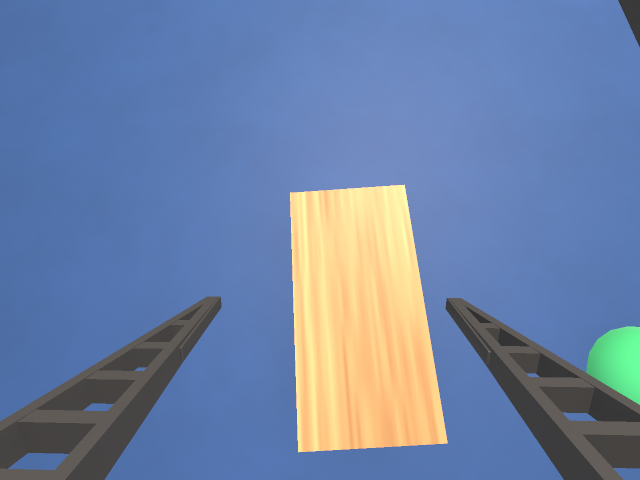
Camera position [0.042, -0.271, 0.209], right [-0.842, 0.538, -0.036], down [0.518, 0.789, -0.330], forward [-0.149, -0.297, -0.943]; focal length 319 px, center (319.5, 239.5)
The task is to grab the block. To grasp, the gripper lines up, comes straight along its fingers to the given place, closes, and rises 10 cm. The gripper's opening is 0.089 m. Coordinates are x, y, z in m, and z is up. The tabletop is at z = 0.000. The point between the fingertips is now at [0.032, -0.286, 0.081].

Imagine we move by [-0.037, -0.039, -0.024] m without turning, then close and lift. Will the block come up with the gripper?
Yes

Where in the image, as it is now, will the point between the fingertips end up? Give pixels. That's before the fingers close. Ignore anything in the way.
[349, 207]

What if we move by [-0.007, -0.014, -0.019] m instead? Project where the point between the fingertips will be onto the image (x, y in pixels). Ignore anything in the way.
[327, 276]

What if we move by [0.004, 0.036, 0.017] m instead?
[385, 399]

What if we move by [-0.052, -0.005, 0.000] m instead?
[428, 226]

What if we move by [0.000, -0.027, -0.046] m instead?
[305, 274]
